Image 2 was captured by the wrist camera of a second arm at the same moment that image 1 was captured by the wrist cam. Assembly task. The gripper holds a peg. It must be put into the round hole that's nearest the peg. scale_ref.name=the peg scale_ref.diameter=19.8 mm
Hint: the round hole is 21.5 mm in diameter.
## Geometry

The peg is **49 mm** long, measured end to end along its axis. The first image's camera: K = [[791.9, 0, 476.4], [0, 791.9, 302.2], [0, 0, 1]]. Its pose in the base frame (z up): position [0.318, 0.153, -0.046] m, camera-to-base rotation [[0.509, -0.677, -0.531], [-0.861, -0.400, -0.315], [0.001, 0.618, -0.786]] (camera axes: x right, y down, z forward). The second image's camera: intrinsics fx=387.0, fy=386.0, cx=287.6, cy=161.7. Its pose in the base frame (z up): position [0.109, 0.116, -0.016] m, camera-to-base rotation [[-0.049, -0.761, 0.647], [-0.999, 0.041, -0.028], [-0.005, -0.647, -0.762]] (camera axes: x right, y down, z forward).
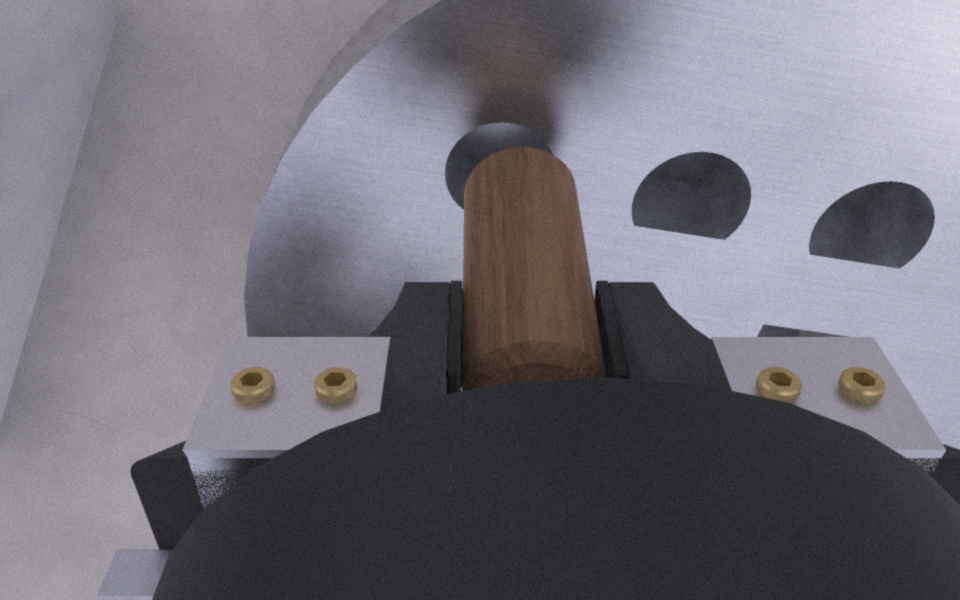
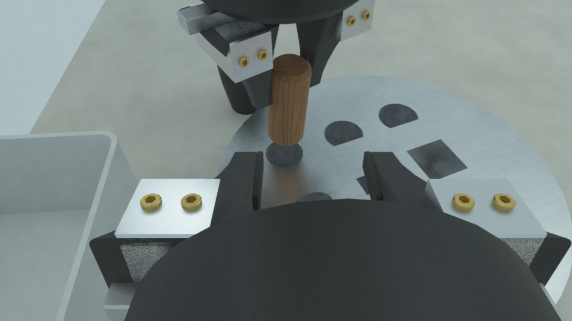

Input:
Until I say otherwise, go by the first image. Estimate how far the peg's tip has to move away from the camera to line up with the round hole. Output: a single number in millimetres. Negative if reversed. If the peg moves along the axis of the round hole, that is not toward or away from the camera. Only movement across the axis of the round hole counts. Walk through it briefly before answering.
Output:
The first image: tip at (519, 188), round hole at (500, 174)
The second image: tip at (285, 134), round hole at (284, 153)
Let g be the gap along the axis, d the offset away from the first image's camera, and s the offset to the right in the first image
s ≈ 3.3 mm
In the first image it looks 2.7 mm out along the axis: 0.48 g + 0.87 d - 0.02 s = 2.7
In the second image it looks 10.5 mm out along the axis: 0.67 g - 0.6 d + 0.45 s = 10.5
Solving: g = 10.9 mm, d = -2.8 mm
Answer: 2.8
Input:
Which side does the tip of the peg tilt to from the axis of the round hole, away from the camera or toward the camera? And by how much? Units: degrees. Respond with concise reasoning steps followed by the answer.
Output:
If it were straight, the peg would be seen about 30° from end-on
It's seen about 36° from end-on
Its rear end leans 36 - 30 = 6° away from the camera, so its tip points toward the camera
Answer: Toward, 6°
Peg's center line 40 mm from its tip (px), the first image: (531, 353)
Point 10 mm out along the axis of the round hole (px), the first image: (502, 201)
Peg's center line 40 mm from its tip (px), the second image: (289, 79)
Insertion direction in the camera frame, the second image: [0.00, 0.65, 0.76]
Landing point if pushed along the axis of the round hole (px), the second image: (285, 147)
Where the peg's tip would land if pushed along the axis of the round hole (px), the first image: (517, 159)
